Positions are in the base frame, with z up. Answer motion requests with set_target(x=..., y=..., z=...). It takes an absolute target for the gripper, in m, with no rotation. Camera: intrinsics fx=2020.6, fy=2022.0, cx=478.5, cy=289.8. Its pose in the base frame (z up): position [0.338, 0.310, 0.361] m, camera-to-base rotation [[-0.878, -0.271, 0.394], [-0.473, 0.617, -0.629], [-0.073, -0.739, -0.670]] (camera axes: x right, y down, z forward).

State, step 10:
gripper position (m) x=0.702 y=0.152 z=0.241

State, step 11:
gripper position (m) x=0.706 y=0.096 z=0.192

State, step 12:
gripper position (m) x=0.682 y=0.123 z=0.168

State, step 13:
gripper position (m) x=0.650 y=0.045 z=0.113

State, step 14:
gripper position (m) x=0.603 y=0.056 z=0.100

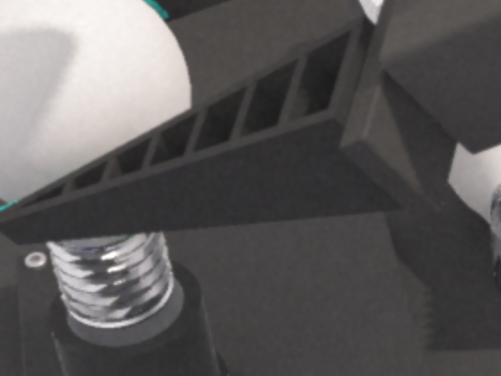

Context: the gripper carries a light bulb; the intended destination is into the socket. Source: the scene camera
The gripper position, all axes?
x=0.603 y=0.056 z=0.100
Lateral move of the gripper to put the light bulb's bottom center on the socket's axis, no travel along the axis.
set_target(x=0.602, y=0.056, z=0.100)
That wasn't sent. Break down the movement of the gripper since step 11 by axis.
x=-0.103 y=-0.040 z=-0.092
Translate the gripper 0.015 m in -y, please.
set_target(x=0.603, y=0.041, z=0.100)
